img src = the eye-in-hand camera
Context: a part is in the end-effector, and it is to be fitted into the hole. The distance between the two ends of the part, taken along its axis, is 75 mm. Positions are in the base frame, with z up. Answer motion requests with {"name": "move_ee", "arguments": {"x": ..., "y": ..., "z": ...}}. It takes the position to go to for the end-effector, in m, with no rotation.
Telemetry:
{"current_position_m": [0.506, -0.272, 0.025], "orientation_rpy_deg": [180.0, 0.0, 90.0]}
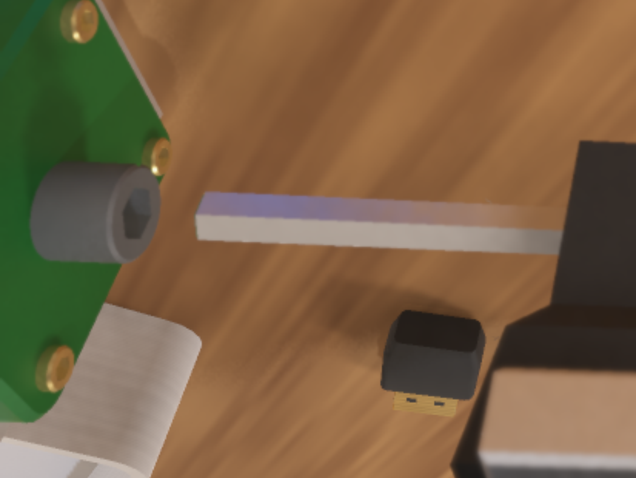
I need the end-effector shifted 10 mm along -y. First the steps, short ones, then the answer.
Now at [0.506, -0.272, 0.025]
Move by [0.000, -0.010, 0.000]
x: 0.506 + 0.000 = 0.506
y: -0.272 - 0.010 = -0.282
z: 0.025 + 0.000 = 0.025
Final answer: {"name": "move_ee", "arguments": {"x": 0.506, "y": -0.282, "z": 0.025}}
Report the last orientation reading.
[180.0, 0.0, 90.0]
